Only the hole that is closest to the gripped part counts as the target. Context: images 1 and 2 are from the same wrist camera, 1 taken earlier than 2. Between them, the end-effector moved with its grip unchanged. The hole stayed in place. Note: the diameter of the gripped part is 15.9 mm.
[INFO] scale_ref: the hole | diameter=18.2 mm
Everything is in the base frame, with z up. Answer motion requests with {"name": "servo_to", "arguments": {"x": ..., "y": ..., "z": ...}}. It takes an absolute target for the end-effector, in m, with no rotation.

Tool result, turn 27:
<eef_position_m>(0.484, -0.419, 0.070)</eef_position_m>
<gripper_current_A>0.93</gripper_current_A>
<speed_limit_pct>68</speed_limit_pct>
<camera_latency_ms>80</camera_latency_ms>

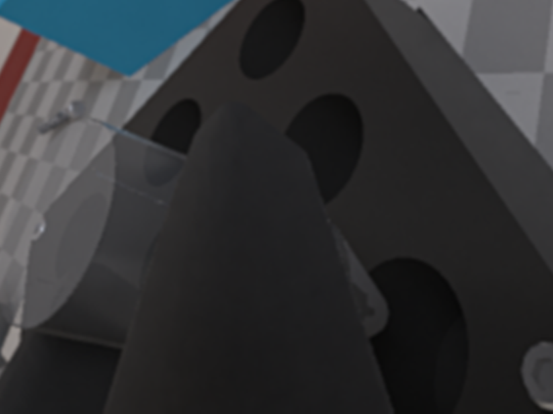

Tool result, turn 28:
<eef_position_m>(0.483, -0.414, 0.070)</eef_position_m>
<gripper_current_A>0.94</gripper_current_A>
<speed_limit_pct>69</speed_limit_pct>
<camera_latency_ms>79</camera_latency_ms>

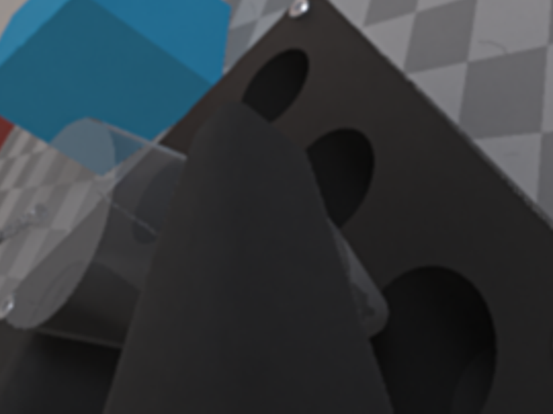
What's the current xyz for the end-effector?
(0.483, -0.414, 0.070)
